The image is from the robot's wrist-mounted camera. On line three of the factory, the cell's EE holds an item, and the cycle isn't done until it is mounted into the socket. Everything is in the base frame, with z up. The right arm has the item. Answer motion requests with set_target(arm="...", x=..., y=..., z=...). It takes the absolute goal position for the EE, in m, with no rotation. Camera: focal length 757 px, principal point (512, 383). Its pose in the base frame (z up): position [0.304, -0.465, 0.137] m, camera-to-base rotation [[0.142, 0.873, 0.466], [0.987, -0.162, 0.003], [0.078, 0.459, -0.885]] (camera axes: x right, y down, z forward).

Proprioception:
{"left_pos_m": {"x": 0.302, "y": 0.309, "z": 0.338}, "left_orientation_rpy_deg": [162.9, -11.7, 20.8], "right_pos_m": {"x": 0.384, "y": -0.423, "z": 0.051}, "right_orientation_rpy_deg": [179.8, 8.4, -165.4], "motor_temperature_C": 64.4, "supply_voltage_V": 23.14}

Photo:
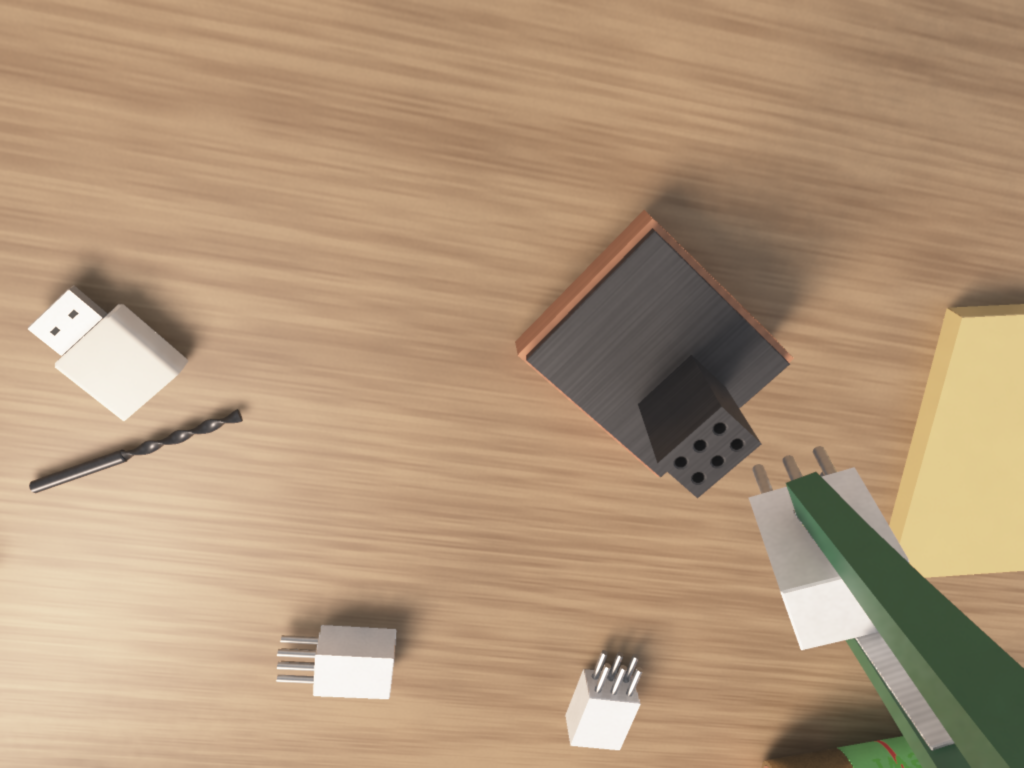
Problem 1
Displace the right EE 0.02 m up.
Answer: set_target(arm="right", x=0.384, y=-0.423, z=0.071)

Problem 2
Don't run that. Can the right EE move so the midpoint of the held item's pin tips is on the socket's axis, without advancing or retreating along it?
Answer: set_target(arm="right", x=0.389, y=-0.433, z=0.051)
